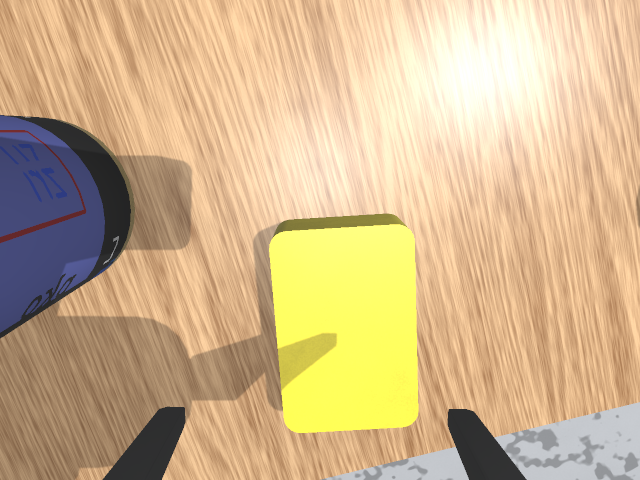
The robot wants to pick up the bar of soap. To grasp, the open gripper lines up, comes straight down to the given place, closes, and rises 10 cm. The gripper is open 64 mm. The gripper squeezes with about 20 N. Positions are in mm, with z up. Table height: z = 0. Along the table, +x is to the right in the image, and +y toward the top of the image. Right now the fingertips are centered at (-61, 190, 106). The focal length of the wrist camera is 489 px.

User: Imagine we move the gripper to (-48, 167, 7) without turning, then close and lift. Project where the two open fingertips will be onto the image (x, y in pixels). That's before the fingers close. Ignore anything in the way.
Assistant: (275, 337) and (417, 338)

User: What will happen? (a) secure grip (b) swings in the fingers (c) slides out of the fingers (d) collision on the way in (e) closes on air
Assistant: a

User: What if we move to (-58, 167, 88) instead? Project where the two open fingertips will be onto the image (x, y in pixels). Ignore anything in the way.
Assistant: (218, 449) and (439, 451)

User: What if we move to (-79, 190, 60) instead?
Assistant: (167, 336) and (358, 338)
